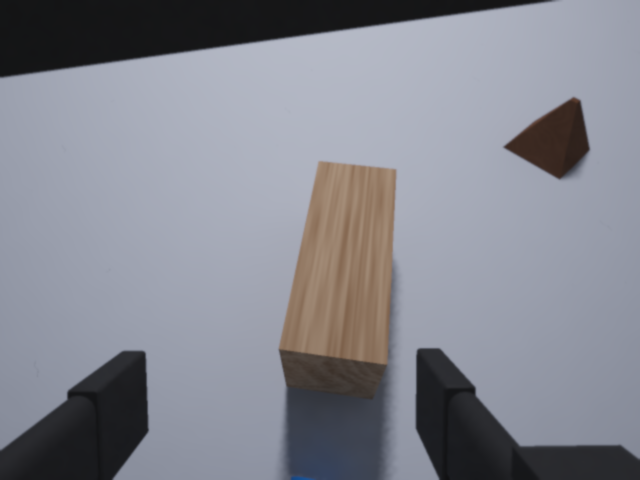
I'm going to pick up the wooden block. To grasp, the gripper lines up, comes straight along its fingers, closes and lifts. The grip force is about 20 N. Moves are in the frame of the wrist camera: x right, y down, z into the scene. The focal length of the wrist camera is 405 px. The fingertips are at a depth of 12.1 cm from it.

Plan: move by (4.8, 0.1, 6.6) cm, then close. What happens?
A finger hits the wooden block on the way in.
